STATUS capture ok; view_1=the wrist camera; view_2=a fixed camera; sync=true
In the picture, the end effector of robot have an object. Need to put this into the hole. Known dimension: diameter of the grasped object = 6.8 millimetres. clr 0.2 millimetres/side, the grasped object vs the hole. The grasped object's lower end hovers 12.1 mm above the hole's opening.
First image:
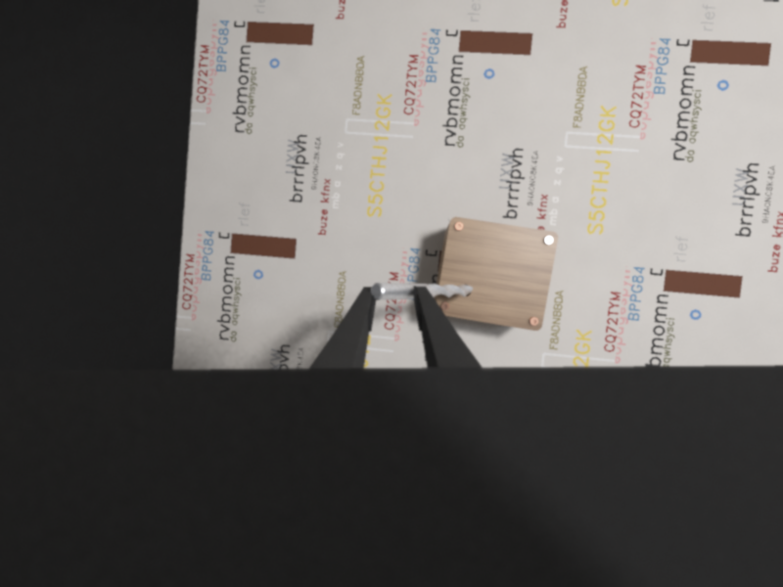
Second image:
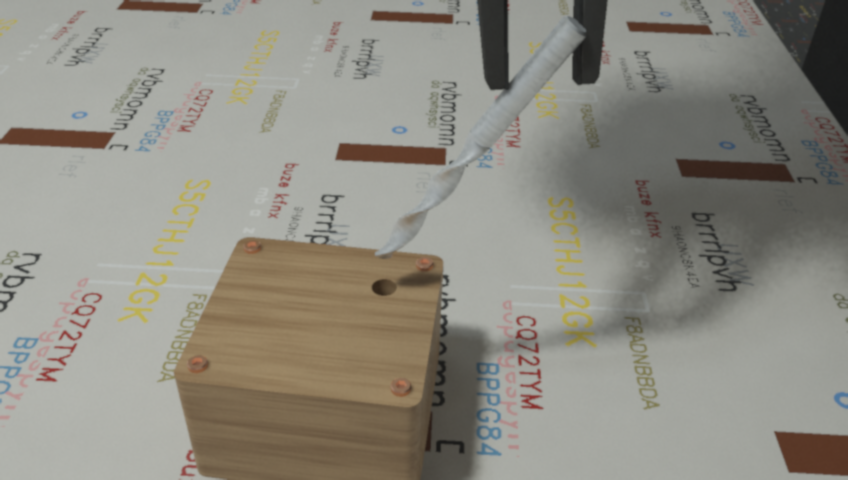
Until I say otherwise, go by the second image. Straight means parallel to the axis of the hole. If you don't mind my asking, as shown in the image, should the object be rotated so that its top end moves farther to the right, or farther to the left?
Its top end should move 33° farther to the left.

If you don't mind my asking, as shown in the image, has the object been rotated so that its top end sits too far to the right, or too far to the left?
Its top end sits 33° too far to the right.

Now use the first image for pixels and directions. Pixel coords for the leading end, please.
(468, 291)

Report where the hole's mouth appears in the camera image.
(465, 290)

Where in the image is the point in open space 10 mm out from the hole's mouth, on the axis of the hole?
(467, 290)

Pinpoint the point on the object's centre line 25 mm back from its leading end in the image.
(446, 291)

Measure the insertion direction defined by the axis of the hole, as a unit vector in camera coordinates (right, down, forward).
[0.07, -0.03, 1.00]

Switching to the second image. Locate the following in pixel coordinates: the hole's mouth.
(384, 287)

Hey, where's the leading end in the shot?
(383, 254)

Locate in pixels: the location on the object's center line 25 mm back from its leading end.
(435, 193)

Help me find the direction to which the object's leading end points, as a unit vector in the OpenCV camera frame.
[-0.56, 0.65, 0.51]

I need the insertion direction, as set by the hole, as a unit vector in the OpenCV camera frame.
[-0.02, 0.79, 0.62]

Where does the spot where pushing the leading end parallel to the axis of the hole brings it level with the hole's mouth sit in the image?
(383, 287)

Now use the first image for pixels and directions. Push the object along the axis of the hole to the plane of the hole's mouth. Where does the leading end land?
(465, 290)

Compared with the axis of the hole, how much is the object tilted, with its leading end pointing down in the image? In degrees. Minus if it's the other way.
1
